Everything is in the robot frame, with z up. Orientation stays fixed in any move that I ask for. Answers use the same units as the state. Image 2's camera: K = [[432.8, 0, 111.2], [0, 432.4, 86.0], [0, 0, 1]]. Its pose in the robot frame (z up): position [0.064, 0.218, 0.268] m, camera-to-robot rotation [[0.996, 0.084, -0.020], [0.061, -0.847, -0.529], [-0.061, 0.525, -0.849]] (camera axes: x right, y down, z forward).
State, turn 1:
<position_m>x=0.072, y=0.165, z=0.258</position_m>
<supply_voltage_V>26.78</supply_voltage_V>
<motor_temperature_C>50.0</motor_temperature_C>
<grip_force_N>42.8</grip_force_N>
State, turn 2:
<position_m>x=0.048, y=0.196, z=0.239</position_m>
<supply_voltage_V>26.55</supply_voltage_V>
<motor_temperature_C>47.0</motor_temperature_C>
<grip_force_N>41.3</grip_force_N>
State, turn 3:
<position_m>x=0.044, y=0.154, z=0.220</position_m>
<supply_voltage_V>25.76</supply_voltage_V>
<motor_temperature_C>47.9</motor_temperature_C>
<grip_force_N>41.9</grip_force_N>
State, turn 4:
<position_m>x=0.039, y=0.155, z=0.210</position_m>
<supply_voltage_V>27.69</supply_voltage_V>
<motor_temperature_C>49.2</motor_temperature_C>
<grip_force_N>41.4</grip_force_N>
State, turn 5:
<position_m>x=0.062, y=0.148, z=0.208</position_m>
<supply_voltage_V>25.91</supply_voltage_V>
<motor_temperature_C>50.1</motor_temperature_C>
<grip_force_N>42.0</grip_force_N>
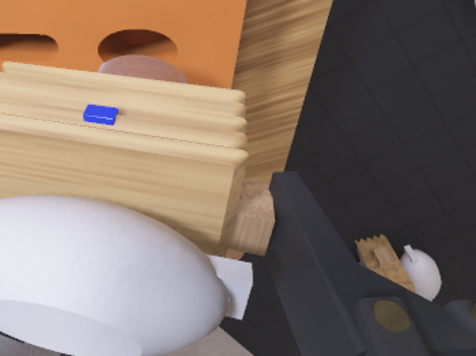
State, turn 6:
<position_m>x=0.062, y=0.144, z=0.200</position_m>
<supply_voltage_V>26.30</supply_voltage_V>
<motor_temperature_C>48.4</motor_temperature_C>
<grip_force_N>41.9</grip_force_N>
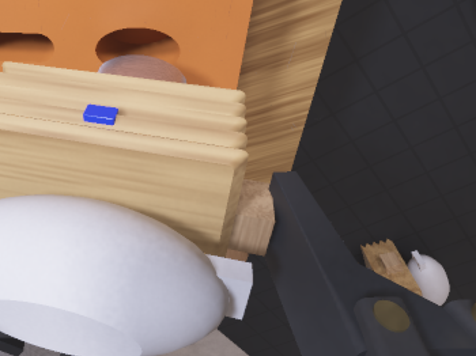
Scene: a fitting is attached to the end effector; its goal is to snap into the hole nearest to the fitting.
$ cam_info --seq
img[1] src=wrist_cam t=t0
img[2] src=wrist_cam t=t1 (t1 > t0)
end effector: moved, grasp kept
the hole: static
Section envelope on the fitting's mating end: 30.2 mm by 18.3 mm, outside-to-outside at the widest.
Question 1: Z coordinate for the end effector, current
0.200
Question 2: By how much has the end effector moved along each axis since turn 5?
x=0.000, y=-0.004, z=-0.008
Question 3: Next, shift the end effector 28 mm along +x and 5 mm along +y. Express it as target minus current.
x=0.028, y=0.005, z=0.000
